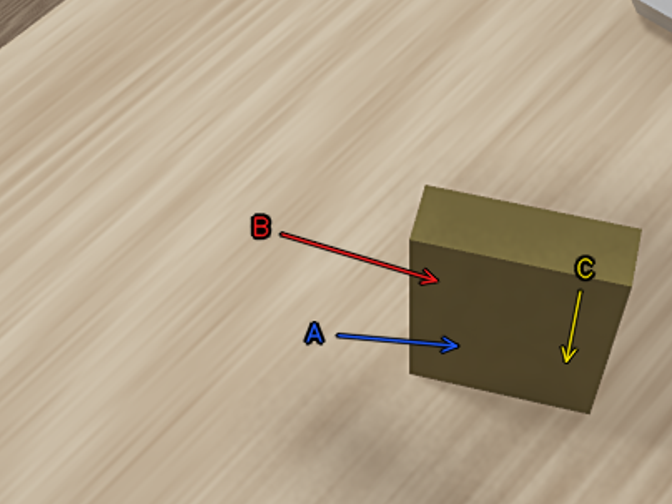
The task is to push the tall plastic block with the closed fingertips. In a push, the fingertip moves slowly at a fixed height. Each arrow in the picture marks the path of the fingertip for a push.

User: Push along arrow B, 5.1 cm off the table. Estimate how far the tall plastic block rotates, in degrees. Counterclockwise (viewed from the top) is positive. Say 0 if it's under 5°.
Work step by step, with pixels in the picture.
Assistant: The push goes from [281, 234] to [435, 280].
In the picture, it goes mostly right.
The center of mass is at [514, 308]. Projected to the push's height, it's at [514, 303].
The push's line passes through the center of mass.
Pushing right, through the center of mass, slides it with almost no turn.
Answer: 0
